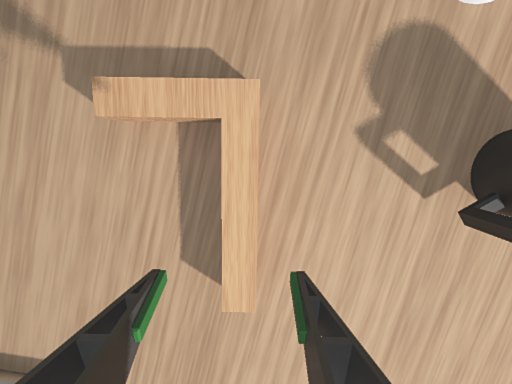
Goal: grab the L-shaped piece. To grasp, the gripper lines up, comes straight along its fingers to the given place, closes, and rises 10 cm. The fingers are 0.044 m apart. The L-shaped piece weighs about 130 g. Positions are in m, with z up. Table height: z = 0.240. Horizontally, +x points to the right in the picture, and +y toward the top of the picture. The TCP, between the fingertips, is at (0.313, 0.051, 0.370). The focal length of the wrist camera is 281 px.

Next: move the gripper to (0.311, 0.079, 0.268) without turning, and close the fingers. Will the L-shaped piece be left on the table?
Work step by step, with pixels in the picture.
Open fingertips: (209, 173) and (271, 174)
Their height above the table: 0.028 m
Way in: clear.
The fingers overlap it by 0.007 m from their tips.
Width at the pads: 0.024 m
Once gripped, the pads press on it head-on.
Weight: about 130 g
Center of mass: (216, 166)
The pads can hold that.
Answer: No.

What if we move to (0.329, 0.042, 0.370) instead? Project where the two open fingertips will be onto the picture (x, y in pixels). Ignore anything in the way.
(212, 299) and (333, 301)

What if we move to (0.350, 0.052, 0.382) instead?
(272, 289) and (411, 291)

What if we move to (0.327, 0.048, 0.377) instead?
(202, 292) and (333, 294)
